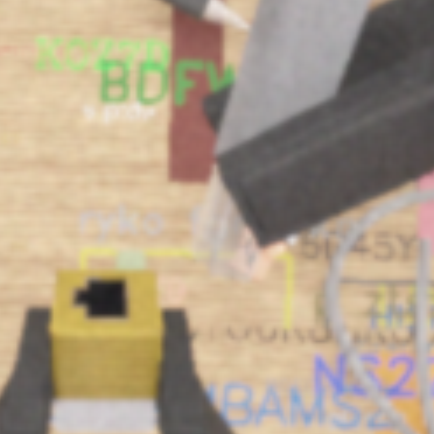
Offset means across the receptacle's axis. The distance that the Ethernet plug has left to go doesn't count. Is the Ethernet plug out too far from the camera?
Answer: No
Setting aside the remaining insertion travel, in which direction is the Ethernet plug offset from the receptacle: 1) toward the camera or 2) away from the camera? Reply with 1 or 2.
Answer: 1
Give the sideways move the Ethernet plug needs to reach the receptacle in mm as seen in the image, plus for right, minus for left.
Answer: -20 mm
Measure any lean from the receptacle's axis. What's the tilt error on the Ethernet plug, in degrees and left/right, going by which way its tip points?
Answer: 10° left
